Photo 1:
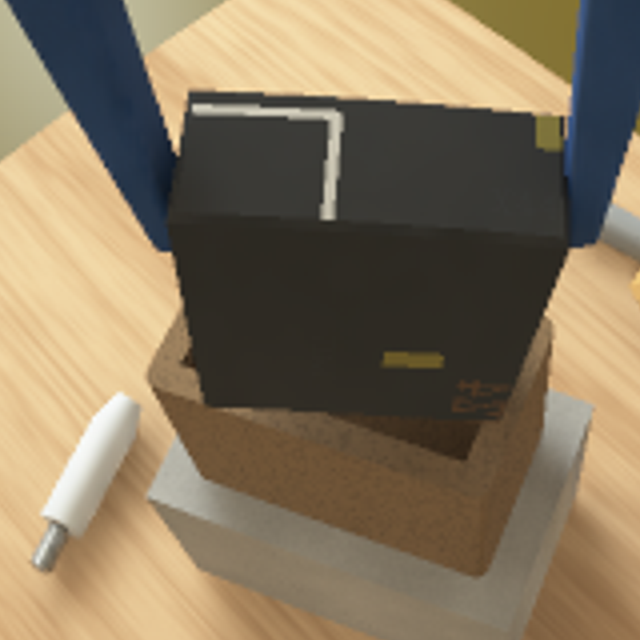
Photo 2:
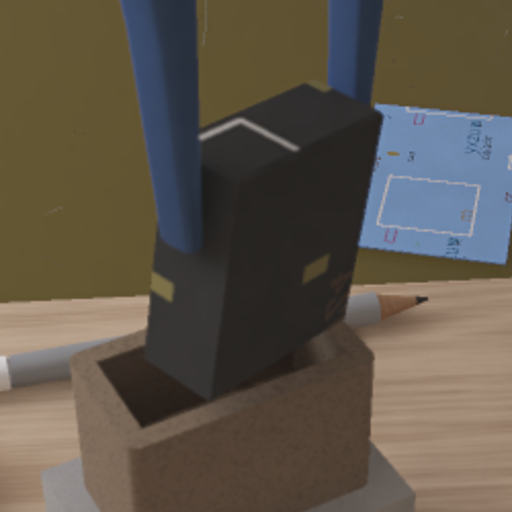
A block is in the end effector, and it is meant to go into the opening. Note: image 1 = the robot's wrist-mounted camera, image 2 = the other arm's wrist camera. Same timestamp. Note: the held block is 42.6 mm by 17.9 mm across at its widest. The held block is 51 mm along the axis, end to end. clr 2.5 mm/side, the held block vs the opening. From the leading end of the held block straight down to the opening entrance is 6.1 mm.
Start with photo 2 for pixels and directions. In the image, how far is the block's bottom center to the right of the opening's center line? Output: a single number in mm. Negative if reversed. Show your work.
Bottom at [246, 341], opening at [221, 357]
Gap along the axis ≈ 6.1 mm
Pushed straight in, it lands at [247, 363]
Its miss has a component of 25.5 px to the right
Scale that way ≈ 4.78 px/mm
Offset = 25.5 / 4.78 = 5.3 mm
=> +5.3
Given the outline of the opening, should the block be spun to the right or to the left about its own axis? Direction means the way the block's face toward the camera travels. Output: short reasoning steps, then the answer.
Across its bottom, its midline runs from [217, 323] to [276, 359]
Matched to the opening, that would run from [228, 319] to [265, 364]
So it's rolled about 20° to the right
=> Left
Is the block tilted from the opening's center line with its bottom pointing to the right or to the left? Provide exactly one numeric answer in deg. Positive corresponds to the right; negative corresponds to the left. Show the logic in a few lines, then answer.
Bottom at [246, 341]
50 mm back along its center line: [278, 127]
If it were straight, that would be at [243, 135]
The difference has a component of 36.0 px to the right
At about 5.39 px/mm, that's 36.0 / 5.39 = 6.7 mm
Its top leans asin(6.7 / 50) = 8° that way, so its bottom points to the left
=> -8
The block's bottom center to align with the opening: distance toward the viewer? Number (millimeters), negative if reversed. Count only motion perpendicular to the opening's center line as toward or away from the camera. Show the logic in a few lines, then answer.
Photo 2: bottom at [246, 341], opening at [221, 357]
Photo 1: bottom at [355, 360], opening at [347, 348]
Let g be the gap along the axis, d the offset away from photo 2's camera, and s the offset to the right in photo 2
s ≈ 5.3 mm
In photo 2 it looks 3.1 mm out along the axis: 0.75 g + 0.66 d - 0.01 s = 3.1
In photo 1 it looks 0.8 mm across the axis (right is positive): 0.88 d + 0.48 s = 0.8
Solving: g = 5.9 mm, d = -2.0 mm
=> -2.0
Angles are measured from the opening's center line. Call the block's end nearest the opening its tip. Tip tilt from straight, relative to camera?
4° toward the camera.
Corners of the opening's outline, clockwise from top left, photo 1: [243, 249], [519, 335], [465, 462], [179, 365]
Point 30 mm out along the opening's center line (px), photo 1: [323, 237]
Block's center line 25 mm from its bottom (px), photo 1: [362, 275]
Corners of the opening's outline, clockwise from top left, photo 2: [95, 361], [293, 292], [347, 352], [141, 429]
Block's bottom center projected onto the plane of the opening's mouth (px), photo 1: [359, 379]
